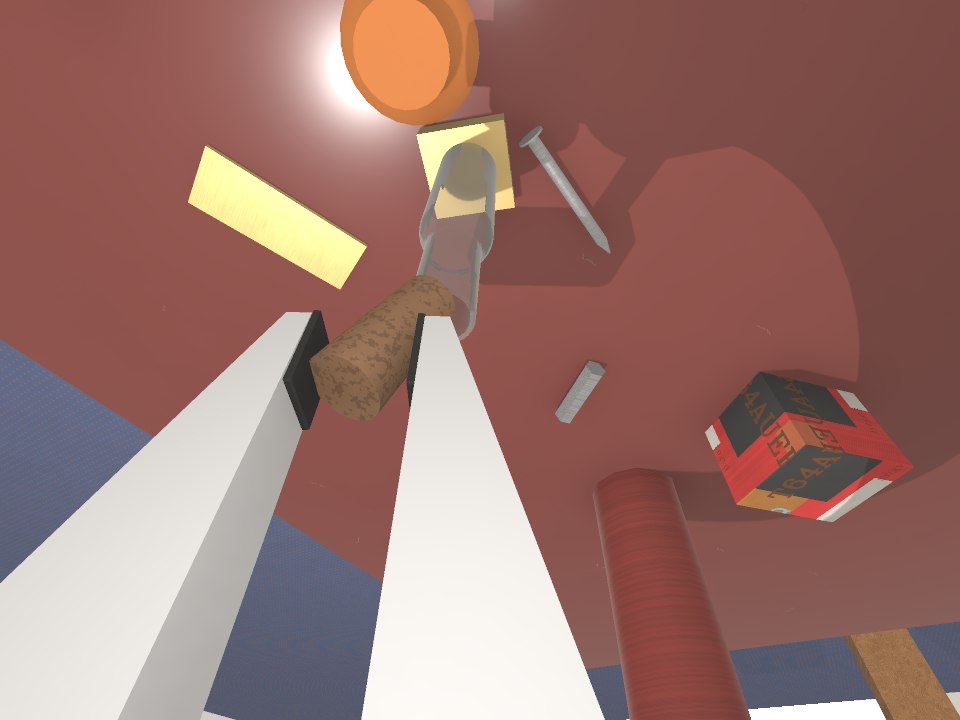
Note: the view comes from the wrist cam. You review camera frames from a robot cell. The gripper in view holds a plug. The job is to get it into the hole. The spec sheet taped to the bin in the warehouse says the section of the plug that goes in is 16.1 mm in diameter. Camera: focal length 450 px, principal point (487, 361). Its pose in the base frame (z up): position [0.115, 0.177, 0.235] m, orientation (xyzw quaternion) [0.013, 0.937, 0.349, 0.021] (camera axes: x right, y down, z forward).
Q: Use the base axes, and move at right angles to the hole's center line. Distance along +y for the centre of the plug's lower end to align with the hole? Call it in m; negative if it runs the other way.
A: 0.0083
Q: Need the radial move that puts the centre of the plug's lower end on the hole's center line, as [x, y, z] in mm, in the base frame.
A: [-1.6, 8.3, 0.0]
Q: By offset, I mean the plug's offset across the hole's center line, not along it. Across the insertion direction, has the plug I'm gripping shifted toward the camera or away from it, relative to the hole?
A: It has shifted toward the camera.
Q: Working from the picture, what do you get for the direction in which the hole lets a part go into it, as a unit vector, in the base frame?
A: [0.00, 0.00, -1.00]
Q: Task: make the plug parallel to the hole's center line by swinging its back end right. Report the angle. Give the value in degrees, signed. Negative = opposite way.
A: 20
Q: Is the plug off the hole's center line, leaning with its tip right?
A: yes
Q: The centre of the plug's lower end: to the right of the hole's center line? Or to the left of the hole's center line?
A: left
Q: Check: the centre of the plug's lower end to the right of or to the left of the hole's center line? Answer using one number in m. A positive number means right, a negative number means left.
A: -0.0039
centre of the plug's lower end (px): (429, 300)
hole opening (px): (441, 316)
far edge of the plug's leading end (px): (426, 322)
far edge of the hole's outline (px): (436, 339)
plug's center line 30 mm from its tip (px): (363, 368)
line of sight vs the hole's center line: 36°
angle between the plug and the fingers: 23°
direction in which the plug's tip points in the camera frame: [0.38, -0.58, 0.73]
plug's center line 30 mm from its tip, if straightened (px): (411, 379)
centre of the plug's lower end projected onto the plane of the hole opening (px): (431, 291)
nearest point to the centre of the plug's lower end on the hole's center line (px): (439, 326)
